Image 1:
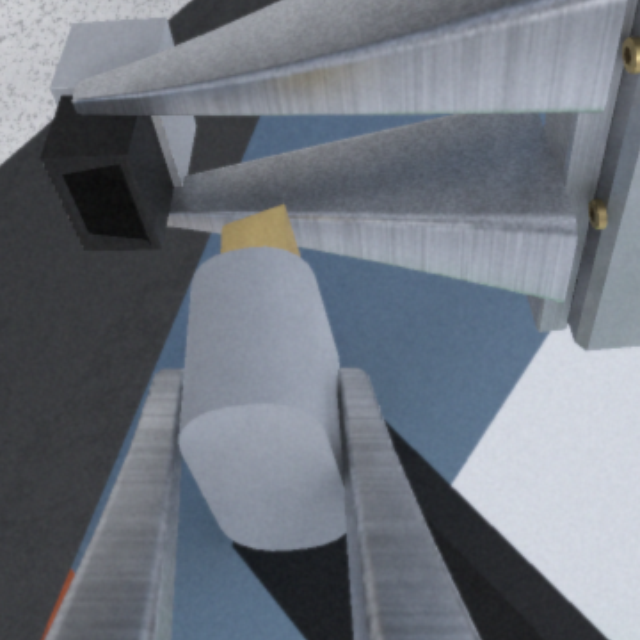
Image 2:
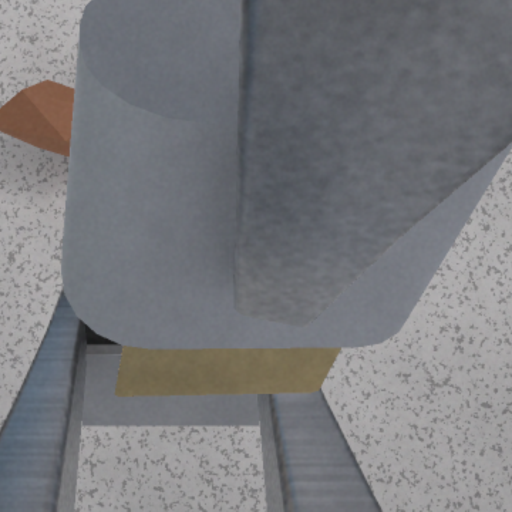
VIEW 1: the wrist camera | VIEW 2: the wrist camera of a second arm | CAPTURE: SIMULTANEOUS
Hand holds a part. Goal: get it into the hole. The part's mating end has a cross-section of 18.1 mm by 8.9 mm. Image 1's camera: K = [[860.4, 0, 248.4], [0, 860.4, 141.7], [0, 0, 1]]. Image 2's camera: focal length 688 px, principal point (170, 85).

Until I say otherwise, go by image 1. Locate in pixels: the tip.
(267, 254)
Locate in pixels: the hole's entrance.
(103, 208)
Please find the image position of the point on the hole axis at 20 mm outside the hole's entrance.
(74, 320)
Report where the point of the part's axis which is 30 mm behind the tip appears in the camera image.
(269, 451)
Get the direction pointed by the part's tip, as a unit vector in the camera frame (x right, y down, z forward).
[0.01, -0.61, 0.79]
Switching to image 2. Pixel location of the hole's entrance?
(170, 236)
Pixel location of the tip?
(210, 349)
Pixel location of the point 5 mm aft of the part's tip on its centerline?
(220, 318)
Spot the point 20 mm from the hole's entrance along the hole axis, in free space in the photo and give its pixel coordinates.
(170, 112)
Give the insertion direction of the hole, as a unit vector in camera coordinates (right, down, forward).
[0.00, 0.85, 0.53]
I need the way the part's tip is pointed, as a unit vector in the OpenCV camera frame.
[-0.15, 0.78, 0.60]
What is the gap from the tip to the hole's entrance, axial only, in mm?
12 mm
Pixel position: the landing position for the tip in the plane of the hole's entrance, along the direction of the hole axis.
(206, 426)
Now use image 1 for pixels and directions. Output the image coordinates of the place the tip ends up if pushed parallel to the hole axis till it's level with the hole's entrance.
(273, 188)
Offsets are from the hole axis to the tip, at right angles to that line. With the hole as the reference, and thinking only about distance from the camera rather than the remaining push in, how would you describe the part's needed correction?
Further from the camera
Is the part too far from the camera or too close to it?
Too close to the camera, by 12 mm.
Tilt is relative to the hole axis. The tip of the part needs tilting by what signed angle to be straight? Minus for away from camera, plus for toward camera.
+9.8°
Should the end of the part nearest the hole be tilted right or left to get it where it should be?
right
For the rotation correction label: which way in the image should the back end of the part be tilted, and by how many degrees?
Left, 2.9°
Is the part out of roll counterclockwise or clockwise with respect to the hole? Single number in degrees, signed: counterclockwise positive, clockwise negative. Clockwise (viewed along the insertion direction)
6.1
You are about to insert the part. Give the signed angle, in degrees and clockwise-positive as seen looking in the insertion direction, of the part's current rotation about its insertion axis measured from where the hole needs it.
-6.1°
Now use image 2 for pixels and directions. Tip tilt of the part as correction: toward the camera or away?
As correction, the tip should be tilted 5.6° toward the camera.
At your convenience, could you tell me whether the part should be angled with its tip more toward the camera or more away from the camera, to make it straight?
Toward
